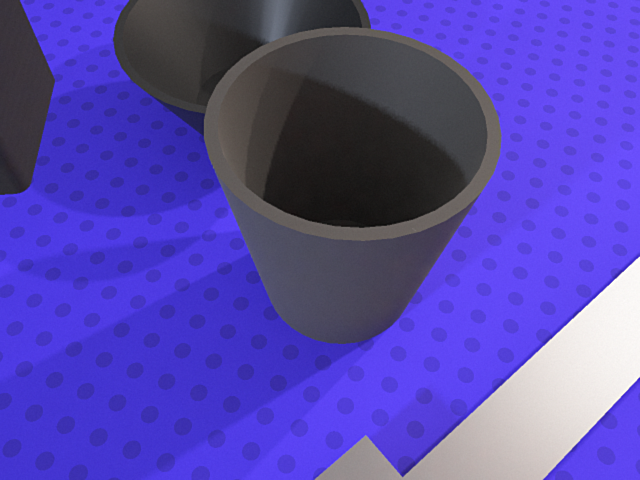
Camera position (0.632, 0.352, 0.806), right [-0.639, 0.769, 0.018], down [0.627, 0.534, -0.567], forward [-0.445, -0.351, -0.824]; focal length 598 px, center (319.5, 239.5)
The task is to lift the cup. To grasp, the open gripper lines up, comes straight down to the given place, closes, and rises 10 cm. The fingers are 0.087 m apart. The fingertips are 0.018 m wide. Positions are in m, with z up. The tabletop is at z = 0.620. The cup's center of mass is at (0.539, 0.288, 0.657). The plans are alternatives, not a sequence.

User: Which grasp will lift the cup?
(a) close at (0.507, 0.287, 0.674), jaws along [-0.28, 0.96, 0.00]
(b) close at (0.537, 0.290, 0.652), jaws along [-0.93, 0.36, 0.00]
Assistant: (b)

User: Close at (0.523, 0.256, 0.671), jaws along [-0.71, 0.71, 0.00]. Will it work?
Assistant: No.

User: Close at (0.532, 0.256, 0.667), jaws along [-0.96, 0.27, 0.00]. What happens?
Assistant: It slips out as the fingers close.
